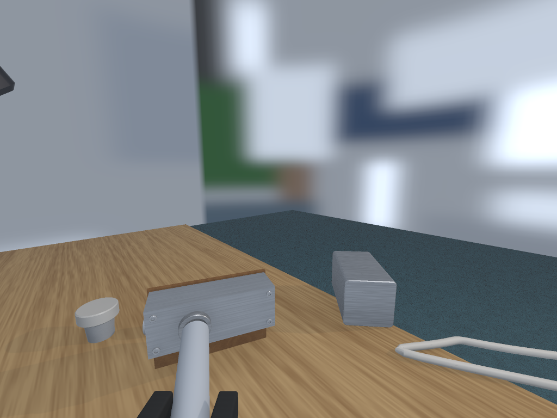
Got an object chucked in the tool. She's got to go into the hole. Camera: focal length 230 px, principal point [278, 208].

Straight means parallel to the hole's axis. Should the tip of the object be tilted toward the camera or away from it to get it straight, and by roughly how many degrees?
Away from the camera, 6°
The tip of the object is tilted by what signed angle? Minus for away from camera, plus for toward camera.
+6°
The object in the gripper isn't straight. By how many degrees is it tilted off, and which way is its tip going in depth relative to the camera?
6°, tip toward the camera
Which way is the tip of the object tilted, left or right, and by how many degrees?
Right, 5 degrees
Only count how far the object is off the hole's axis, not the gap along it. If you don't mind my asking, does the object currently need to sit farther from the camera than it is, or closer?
farther
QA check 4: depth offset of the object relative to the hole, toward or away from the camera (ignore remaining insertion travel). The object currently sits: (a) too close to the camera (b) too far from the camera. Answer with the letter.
a
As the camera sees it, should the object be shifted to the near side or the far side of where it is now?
the far side
